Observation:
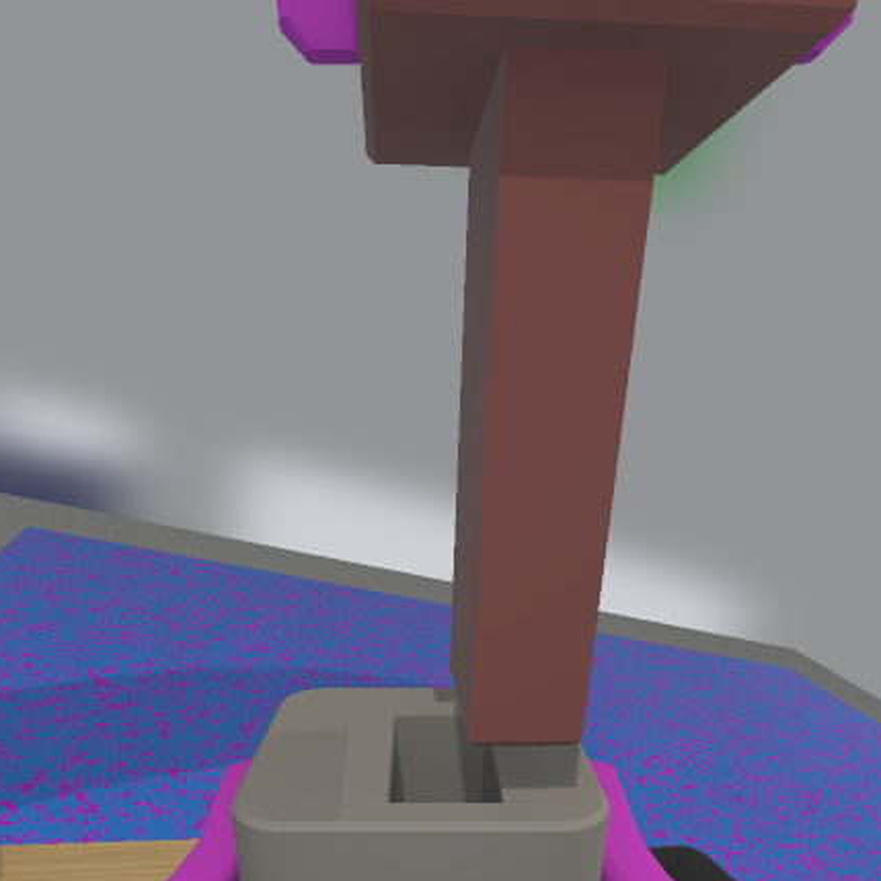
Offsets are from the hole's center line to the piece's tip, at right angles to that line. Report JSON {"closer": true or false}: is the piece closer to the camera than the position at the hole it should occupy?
{"closer": true}
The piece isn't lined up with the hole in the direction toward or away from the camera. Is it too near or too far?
Too near
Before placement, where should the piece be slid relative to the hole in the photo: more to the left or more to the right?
It should be slid more to the left.
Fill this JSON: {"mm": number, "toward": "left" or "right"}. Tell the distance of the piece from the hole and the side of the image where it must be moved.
{"mm": 8.4, "toward": "left"}
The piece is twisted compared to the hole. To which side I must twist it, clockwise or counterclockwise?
Clockwise
